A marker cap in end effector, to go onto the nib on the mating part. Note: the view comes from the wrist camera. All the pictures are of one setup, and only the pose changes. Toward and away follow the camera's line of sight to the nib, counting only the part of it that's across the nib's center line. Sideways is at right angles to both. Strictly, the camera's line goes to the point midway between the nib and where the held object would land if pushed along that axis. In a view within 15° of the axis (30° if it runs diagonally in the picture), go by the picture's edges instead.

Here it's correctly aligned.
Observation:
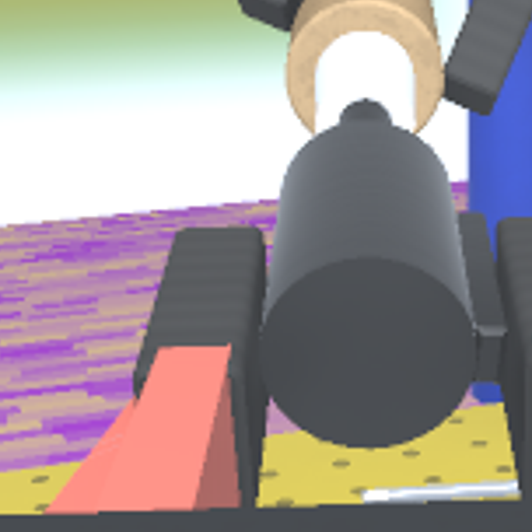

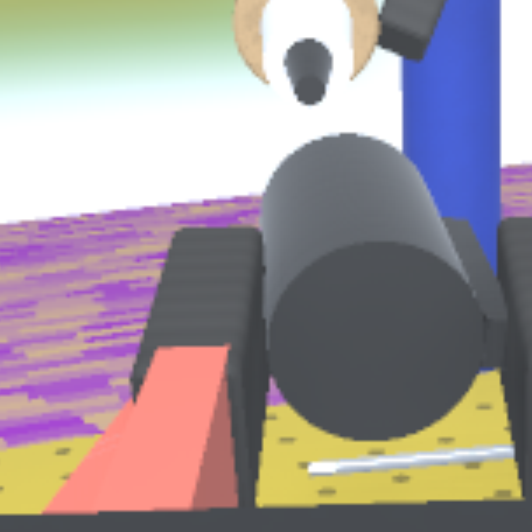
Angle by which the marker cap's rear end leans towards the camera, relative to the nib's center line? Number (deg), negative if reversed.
4

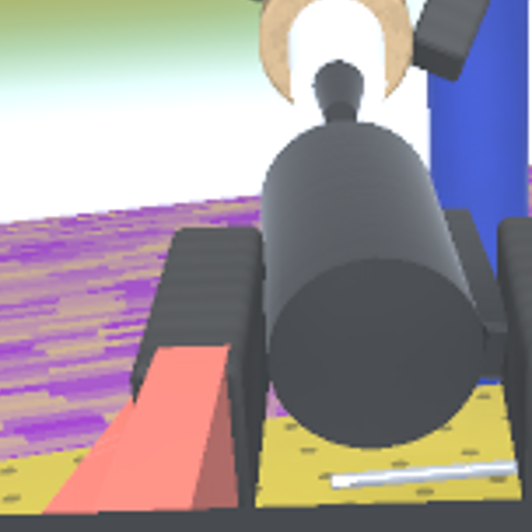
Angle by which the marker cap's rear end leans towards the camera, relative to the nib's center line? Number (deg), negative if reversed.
0

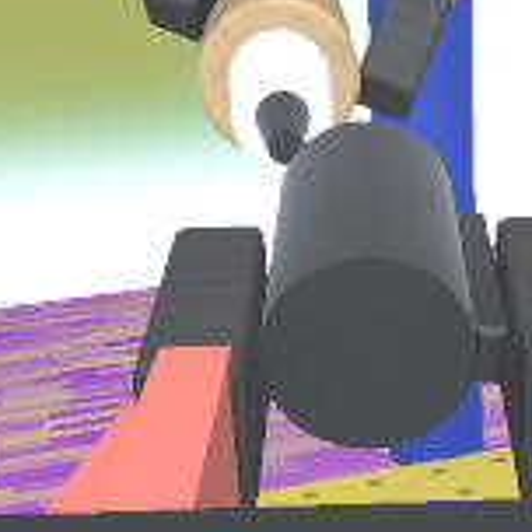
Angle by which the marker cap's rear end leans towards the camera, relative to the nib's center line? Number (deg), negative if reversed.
-3

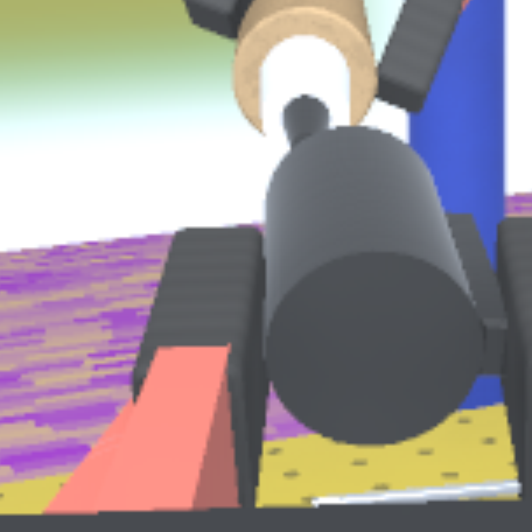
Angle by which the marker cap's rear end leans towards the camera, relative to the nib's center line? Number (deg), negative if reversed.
1

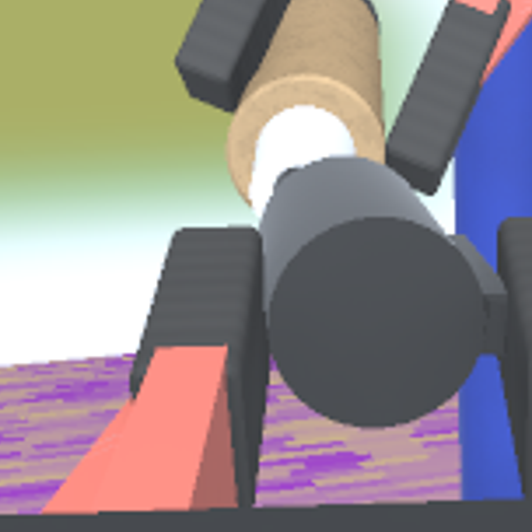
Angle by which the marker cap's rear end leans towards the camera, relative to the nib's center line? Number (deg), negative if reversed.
7

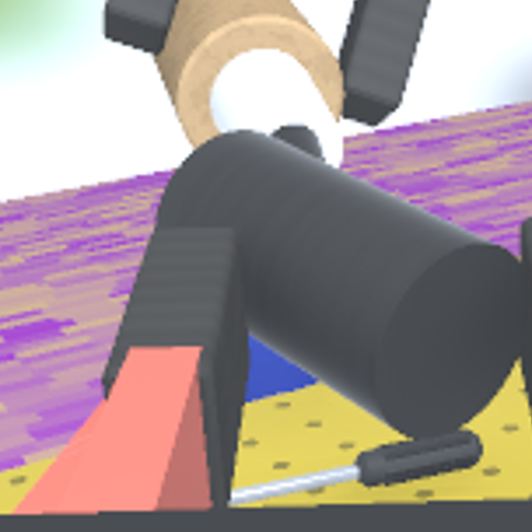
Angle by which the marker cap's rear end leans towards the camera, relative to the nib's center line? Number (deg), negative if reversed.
-11

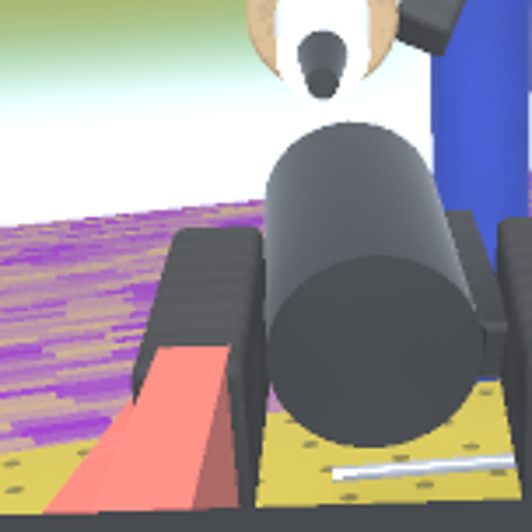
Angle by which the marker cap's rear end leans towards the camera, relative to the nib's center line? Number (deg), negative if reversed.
0
